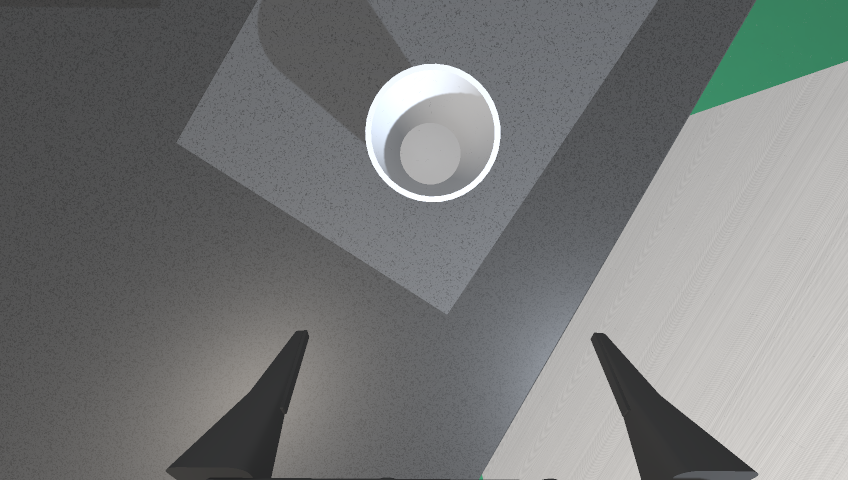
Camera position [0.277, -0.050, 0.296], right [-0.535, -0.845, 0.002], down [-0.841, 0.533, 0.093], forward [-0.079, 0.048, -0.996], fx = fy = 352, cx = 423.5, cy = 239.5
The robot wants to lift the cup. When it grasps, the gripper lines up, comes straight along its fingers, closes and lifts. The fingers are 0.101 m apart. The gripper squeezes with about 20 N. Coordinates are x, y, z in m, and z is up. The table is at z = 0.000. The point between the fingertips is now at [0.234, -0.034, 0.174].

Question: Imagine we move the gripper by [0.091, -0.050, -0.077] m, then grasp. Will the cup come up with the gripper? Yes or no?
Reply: No

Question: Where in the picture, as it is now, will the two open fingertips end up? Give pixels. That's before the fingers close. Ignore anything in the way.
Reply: [336, 99] and [521, 101]

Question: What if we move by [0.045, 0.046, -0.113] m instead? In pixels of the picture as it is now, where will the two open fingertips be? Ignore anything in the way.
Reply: [268, 254] and [418, 255]

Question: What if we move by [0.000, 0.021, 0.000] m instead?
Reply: [259, 363] and [540, 366]

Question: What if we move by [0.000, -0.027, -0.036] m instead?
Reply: [383, 273] and [605, 275]

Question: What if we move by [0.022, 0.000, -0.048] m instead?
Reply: [315, 261] and [522, 263]
